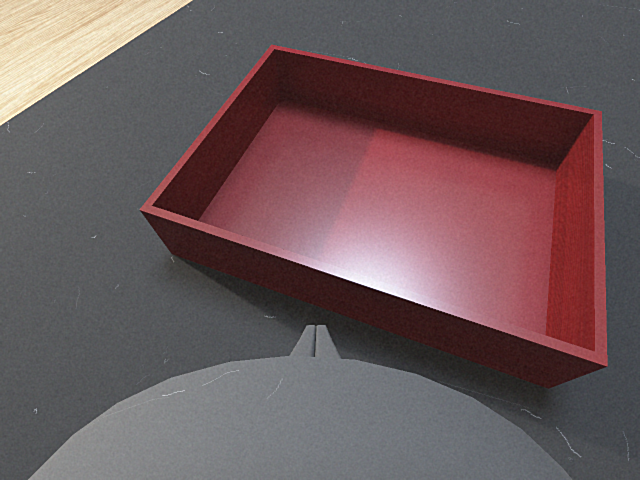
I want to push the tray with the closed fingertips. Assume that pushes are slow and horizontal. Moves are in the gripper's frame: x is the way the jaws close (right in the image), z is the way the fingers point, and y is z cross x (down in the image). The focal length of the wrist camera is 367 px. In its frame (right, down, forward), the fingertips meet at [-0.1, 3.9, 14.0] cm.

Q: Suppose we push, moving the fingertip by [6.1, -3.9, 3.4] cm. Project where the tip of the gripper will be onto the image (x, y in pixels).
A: [449, 226]

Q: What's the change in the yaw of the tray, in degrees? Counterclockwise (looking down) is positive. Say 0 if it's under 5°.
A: 22

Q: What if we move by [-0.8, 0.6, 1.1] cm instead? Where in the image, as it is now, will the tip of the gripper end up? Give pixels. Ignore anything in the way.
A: [297, 345]

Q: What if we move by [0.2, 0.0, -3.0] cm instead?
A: [321, 385]

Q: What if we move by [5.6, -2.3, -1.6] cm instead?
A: [485, 294]

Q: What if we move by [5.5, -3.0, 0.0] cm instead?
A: [465, 262]
